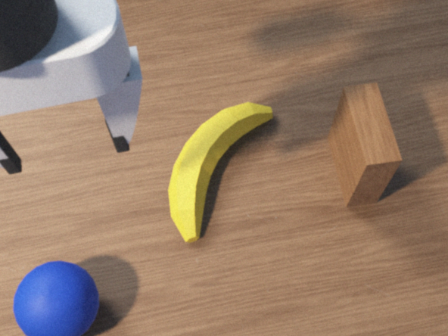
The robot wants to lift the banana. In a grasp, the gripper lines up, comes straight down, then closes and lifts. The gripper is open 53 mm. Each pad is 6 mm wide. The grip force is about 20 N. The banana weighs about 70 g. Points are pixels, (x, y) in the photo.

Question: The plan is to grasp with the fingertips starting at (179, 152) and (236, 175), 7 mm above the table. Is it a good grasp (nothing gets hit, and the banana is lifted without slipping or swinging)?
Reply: Yes.
